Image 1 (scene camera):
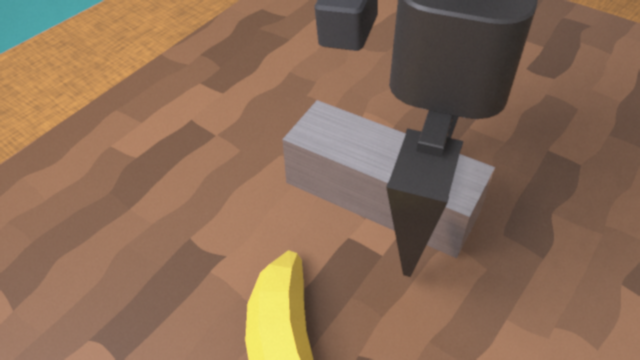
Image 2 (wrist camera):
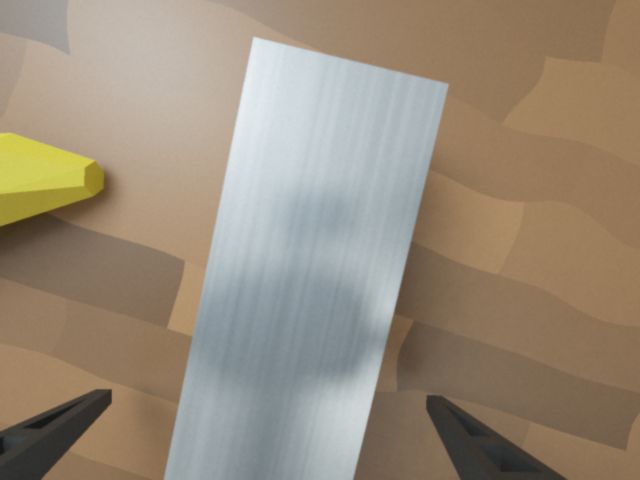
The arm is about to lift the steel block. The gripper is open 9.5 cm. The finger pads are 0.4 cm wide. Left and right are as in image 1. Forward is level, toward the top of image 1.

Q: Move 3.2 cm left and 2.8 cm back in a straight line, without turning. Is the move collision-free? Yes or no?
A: No
